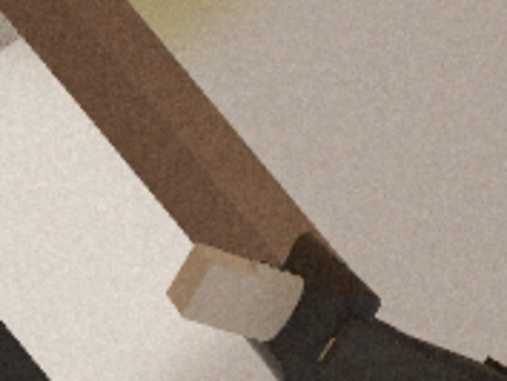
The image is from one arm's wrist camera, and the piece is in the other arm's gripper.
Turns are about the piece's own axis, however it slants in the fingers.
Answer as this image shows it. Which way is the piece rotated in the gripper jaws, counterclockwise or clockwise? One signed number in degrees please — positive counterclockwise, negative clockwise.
-11
